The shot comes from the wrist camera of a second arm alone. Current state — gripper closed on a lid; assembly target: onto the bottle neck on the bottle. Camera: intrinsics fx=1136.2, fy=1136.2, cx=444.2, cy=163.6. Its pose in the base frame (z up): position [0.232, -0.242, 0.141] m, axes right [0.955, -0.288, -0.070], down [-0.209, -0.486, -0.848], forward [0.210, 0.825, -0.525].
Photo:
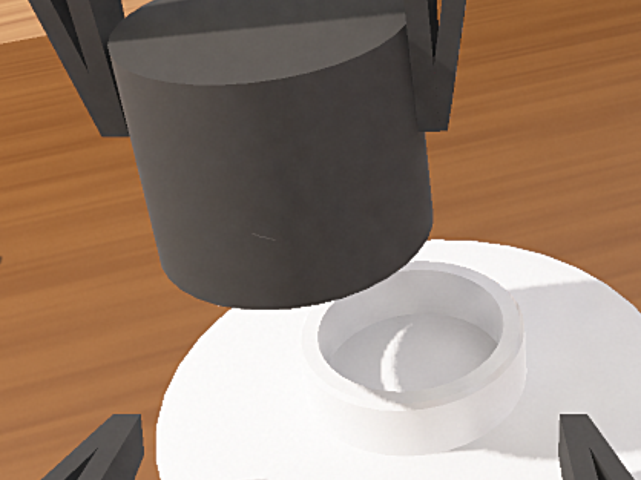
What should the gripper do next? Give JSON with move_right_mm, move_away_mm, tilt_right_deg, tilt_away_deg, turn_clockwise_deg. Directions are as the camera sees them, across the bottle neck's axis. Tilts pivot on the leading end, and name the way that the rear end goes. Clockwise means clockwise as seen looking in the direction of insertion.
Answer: {"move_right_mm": 14.0, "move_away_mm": 0.7, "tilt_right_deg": 0, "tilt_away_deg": -2, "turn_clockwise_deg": 0}

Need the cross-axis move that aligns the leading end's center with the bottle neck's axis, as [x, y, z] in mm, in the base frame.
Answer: [13.9, -1.3, 0.0]

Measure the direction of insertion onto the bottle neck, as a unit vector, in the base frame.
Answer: [0.00, 0.00, -1.00]

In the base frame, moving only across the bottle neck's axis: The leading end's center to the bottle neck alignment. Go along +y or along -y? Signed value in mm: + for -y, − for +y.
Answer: 1

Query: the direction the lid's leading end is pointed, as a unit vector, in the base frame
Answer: [0.00, -0.04, -1.00]

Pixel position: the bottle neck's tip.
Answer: (410, 326)

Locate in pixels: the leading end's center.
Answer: (297, 229)

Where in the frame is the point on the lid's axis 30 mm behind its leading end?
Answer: (262, 26)

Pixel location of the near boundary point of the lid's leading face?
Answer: (302, 309)

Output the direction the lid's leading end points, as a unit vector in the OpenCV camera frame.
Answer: [0.08, 0.87, 0.49]

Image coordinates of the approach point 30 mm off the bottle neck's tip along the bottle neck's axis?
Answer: (391, 153)

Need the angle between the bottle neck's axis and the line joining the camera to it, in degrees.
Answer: 50°

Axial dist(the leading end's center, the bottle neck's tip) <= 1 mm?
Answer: no

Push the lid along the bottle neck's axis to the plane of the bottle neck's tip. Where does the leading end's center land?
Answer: (316, 343)
